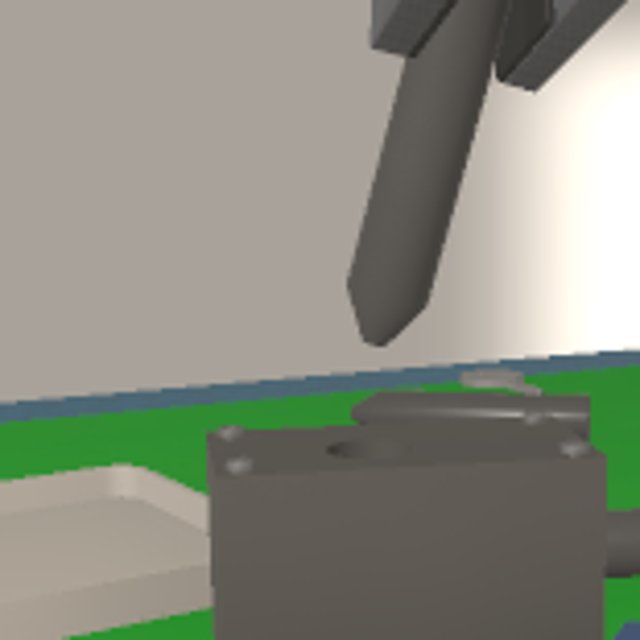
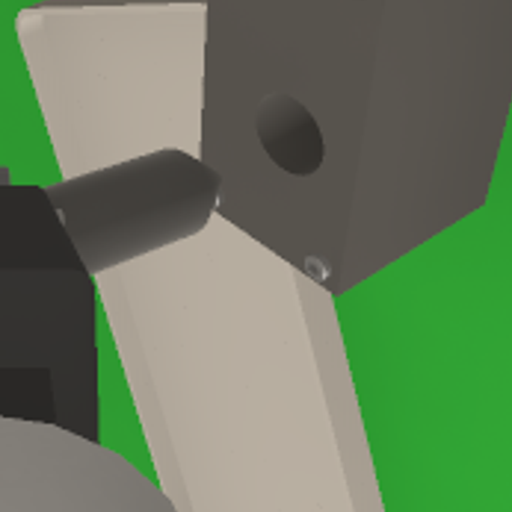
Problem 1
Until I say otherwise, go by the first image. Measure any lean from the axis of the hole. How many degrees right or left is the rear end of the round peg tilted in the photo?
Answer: 16° right.
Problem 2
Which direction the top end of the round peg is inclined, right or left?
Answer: It is inclined to the right.
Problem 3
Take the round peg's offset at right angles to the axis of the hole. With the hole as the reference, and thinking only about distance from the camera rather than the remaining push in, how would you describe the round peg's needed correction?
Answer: Further from the camera
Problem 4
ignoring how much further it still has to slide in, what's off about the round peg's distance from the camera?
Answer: it's too close
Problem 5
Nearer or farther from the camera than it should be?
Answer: nearer
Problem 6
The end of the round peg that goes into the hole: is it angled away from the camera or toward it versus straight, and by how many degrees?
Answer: Away from the camera, 3°
